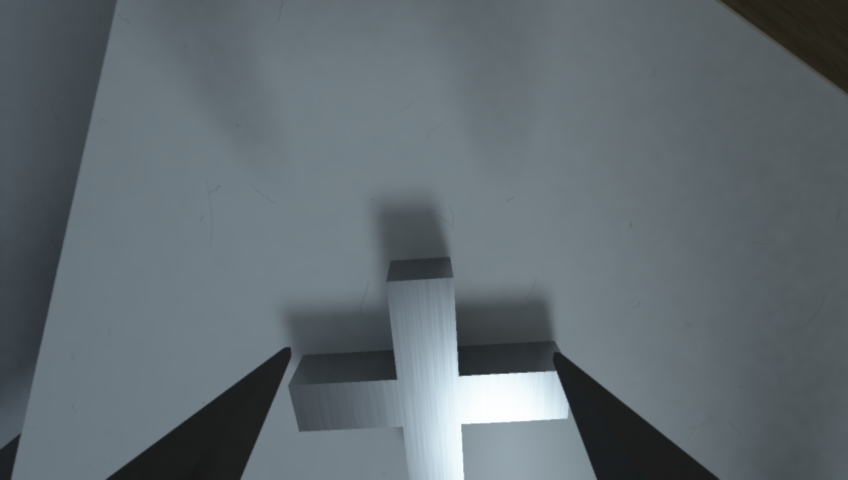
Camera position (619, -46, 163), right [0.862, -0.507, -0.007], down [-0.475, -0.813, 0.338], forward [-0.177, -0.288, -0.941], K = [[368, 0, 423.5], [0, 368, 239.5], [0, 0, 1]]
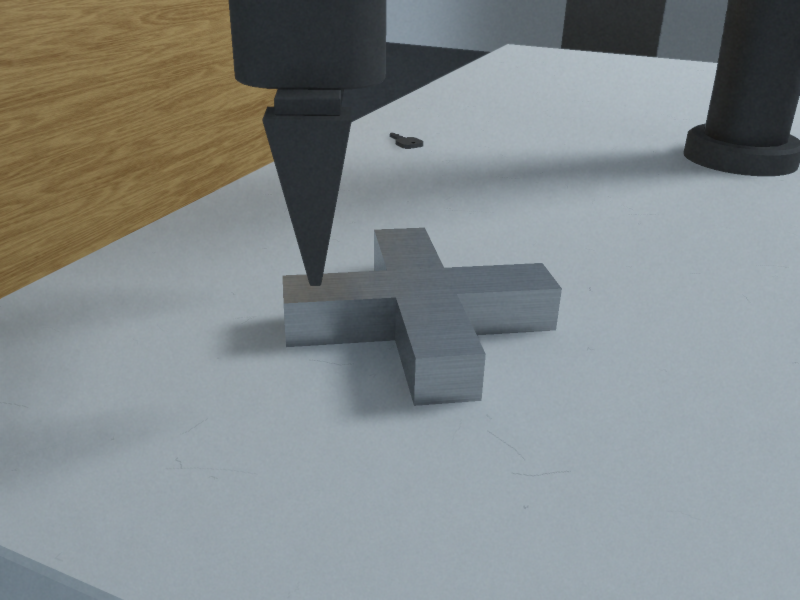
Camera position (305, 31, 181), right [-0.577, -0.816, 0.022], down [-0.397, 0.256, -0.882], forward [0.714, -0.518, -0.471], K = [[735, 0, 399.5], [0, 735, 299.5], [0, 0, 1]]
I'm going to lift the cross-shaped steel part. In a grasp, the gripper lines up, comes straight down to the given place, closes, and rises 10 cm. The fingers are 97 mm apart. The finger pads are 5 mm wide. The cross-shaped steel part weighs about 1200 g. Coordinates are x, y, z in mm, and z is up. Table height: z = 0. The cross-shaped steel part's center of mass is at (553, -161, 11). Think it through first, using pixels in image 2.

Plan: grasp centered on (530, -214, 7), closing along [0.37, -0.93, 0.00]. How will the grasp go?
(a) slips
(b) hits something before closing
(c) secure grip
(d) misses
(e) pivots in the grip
Open fingertips: (486, 344) and (567, 269)
Their height above the table: 7 mm
Way in: clear.
The fingers overlap it by 16 mm from their tips.
They meet a corner or a slope.
That's too steep for friction to hold.
Answer: a
